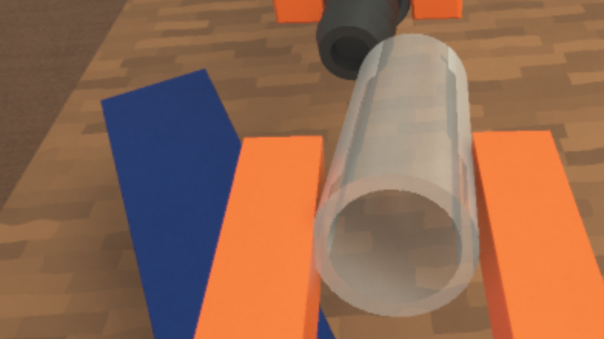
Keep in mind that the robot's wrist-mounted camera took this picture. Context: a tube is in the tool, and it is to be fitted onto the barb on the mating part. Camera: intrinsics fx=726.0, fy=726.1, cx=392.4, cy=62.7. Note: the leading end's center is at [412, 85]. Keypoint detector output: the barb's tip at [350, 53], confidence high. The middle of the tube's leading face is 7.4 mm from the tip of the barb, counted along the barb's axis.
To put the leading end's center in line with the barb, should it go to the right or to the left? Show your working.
Leading end at [412, 85], barb at [350, 53]
Gap along the axis ≈ 7.4 mm
Pushed straight on, it lands at [415, 65]
Its miss has a component of 65.4 px to the right
Scale that way ≈ 4.85 px/mm
Offset = 65.4 / 4.85 = 13.5 mm
Final answer: left

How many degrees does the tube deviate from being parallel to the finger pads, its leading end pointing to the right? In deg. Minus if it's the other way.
5

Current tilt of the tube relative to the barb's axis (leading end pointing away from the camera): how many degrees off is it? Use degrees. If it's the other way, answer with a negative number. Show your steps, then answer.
If it were straight, the tube would be seen about 34° from end-on
It's seen about 23° from end-on
Its back end leans 34 - 23 = 11° nearer to the camera, so its leading end points further from the camera
Final answer: 11
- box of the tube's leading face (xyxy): [358, 33, 467, 133]
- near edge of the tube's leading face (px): [423, 34]
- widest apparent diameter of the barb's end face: 64 px
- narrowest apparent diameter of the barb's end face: 54 px
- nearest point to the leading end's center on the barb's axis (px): [345, 73]
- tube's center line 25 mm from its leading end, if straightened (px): [401, 166]
